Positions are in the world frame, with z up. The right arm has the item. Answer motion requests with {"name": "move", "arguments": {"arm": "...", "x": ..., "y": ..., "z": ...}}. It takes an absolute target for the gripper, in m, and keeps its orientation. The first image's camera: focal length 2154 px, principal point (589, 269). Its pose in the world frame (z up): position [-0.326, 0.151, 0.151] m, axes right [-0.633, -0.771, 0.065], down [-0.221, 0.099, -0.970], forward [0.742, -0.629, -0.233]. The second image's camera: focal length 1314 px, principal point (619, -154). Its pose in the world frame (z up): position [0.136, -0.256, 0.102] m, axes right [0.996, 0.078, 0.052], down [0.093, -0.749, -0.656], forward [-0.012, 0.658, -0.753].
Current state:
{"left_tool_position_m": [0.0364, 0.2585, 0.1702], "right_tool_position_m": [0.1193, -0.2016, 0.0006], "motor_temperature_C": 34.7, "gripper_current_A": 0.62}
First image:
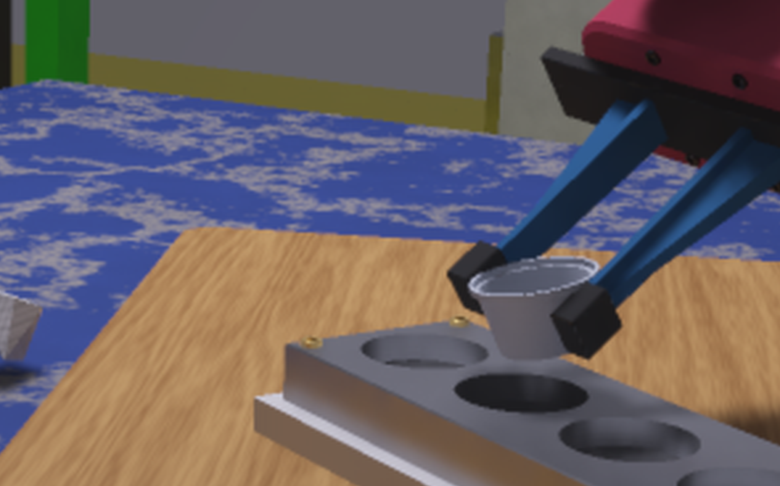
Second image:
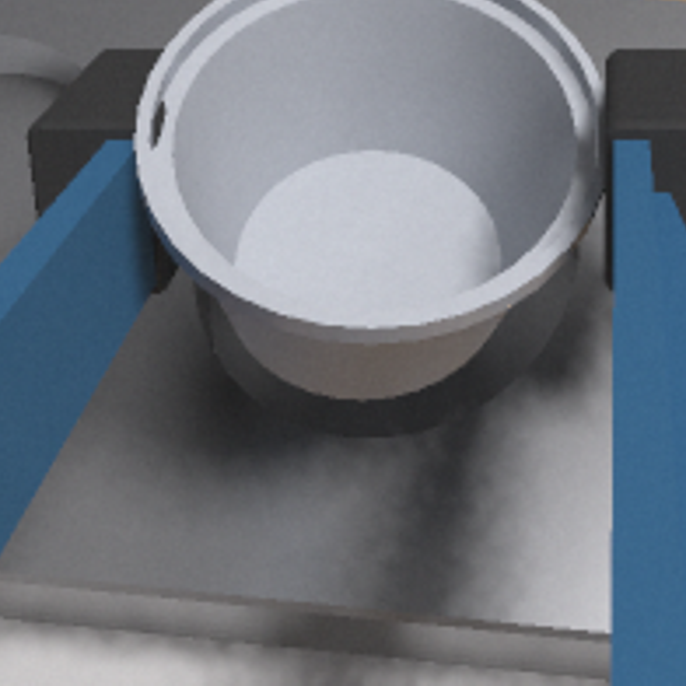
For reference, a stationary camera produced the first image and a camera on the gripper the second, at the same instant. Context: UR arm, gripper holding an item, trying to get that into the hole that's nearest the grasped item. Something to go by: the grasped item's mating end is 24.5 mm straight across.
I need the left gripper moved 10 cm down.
{"name": "move", "arguments": {"arm": "left", "x": 0.0364, "y": 0.2585, "z": 0.0702}}
